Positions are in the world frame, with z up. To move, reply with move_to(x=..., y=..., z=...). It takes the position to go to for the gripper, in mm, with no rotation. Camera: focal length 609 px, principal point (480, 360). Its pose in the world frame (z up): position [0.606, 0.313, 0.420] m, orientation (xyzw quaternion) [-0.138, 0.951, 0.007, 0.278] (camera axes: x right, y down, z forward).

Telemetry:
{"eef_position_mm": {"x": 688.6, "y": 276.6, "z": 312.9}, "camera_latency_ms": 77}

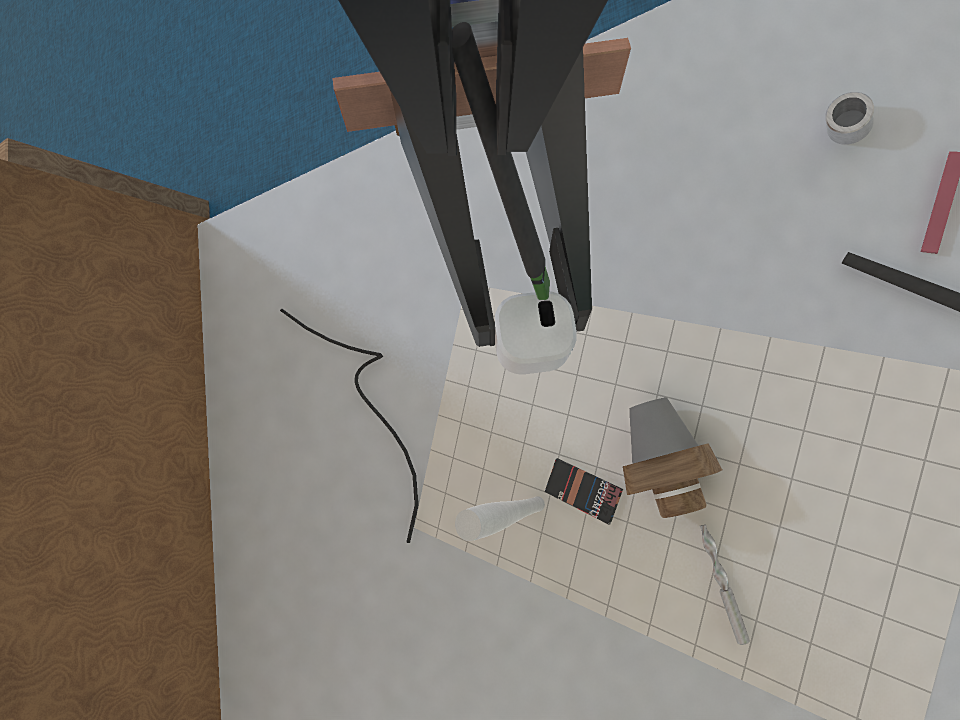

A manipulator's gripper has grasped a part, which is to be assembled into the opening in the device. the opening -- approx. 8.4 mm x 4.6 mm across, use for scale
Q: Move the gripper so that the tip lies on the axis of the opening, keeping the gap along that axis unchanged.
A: move_to(x=685.3, y=282.8, z=313.5)

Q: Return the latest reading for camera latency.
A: 77 ms
